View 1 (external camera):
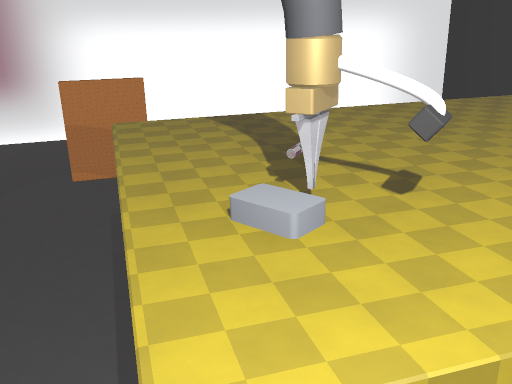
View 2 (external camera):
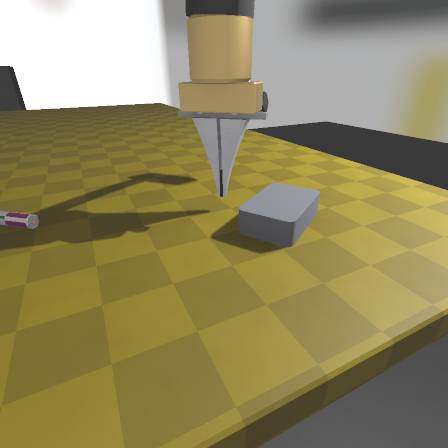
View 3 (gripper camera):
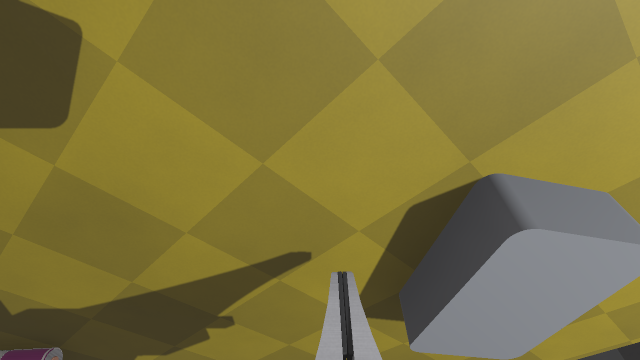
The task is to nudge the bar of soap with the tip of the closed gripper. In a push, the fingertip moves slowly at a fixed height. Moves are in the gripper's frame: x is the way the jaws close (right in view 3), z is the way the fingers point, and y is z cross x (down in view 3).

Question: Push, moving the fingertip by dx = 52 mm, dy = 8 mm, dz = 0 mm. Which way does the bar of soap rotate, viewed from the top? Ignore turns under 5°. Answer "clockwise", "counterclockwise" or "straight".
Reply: straight

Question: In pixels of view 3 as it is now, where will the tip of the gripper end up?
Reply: (470, 287)

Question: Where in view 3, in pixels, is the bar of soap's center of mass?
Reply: (502, 280)

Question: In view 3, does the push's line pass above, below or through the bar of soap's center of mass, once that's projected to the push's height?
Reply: Through it

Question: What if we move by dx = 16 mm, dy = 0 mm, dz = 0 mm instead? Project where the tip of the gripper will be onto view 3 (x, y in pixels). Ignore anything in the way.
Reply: (385, 275)
